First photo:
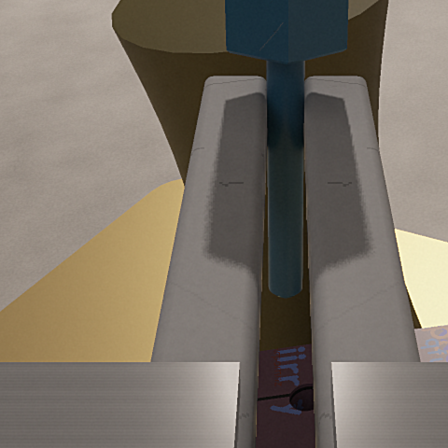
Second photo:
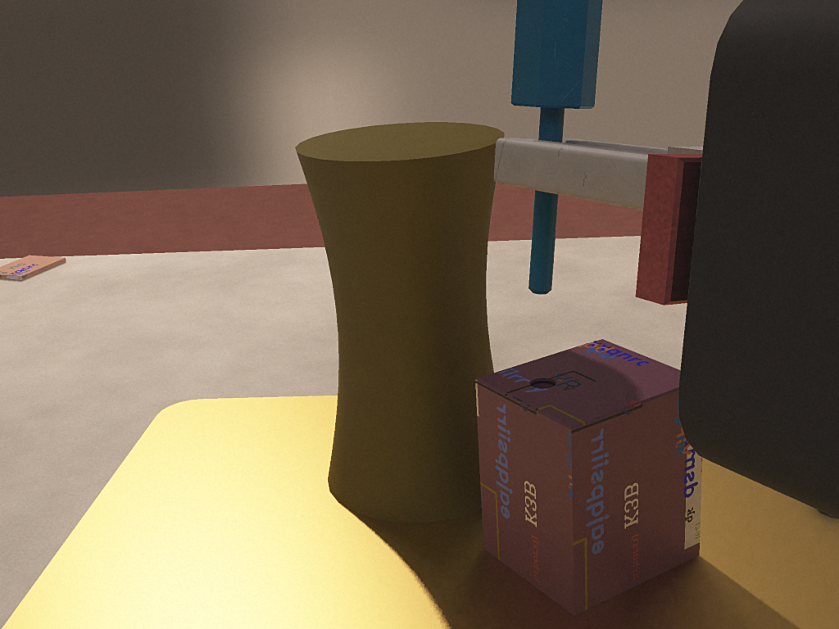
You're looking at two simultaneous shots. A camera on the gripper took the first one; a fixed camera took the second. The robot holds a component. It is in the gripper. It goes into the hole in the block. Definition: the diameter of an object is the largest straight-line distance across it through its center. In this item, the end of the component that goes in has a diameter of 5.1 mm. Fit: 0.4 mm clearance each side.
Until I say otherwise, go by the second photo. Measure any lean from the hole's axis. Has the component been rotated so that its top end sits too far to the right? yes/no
yes

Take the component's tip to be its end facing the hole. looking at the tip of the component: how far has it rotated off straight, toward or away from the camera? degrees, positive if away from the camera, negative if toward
-7°

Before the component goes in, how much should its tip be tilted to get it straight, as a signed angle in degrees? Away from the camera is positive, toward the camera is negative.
+7°

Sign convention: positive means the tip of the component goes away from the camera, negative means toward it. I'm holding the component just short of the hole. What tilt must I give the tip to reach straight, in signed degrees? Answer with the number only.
7
